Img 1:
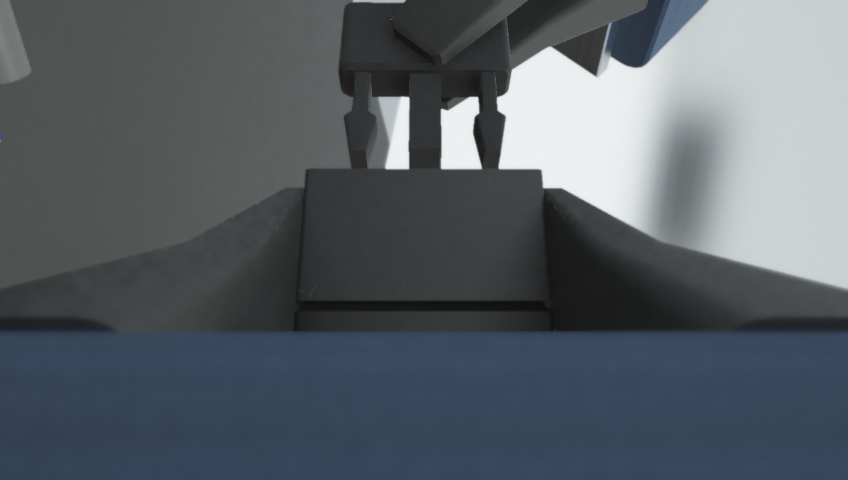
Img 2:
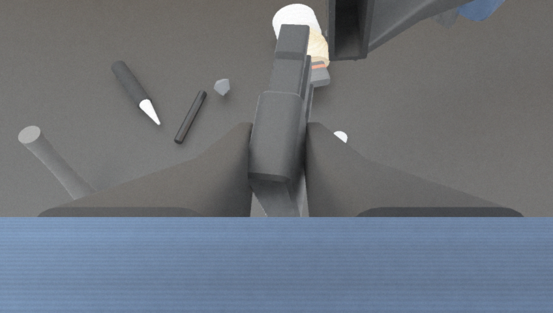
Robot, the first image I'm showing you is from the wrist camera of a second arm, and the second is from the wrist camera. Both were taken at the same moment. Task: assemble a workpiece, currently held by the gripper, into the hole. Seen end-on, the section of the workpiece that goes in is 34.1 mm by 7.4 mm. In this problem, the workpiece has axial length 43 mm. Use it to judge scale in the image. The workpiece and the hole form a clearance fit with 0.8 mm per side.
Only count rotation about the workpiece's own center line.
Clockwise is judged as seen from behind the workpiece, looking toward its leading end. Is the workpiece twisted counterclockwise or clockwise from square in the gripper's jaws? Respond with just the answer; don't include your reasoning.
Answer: counterclockwise

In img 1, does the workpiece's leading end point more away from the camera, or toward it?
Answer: toward
